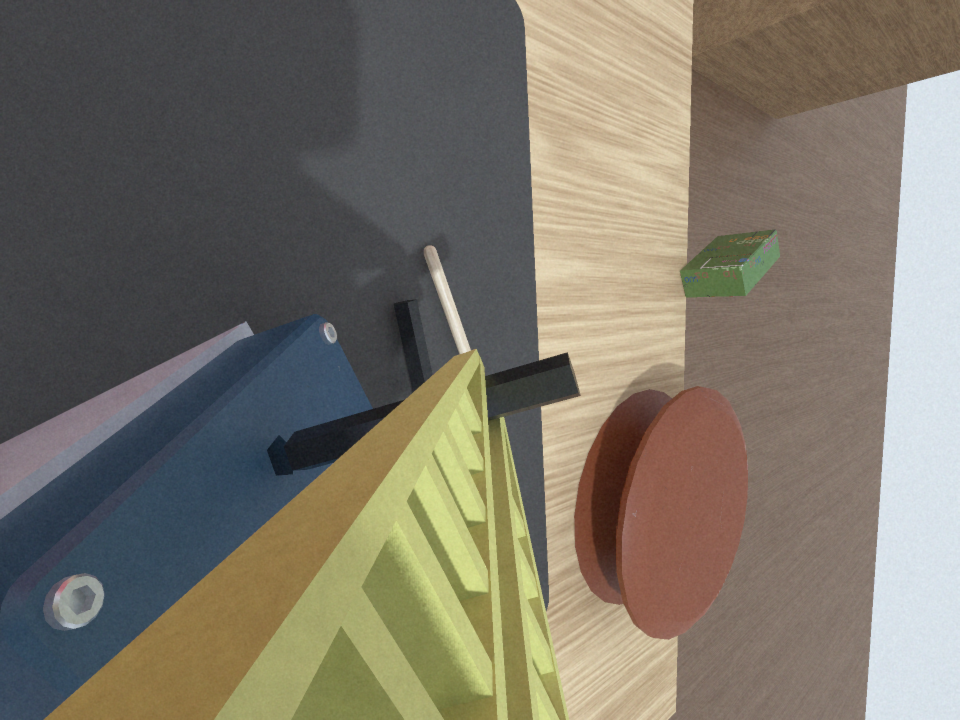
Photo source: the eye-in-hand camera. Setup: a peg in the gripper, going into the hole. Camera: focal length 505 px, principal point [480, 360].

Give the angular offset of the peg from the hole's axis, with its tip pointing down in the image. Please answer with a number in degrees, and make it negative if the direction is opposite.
0.0
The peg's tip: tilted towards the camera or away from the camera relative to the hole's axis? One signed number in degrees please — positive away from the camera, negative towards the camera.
-0.1
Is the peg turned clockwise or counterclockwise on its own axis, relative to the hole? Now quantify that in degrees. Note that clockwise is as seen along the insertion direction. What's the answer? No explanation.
0.0°
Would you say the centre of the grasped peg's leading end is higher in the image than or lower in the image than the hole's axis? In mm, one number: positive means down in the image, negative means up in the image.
0
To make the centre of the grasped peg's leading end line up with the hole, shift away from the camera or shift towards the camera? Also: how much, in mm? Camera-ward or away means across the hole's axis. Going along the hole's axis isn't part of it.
0 mm
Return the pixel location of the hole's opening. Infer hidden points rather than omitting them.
[282, 456]
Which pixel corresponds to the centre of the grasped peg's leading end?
[297, 452]
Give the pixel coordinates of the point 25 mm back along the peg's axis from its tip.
[417, 419]
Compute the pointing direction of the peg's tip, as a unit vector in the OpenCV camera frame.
[-0.94, 0.28, 0.22]
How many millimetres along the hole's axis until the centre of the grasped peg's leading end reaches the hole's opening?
4 mm
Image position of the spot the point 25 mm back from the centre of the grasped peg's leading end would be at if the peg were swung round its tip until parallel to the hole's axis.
[417, 419]
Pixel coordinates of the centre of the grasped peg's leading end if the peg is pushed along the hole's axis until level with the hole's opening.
[281, 457]
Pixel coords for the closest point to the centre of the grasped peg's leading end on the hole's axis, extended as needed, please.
[298, 452]
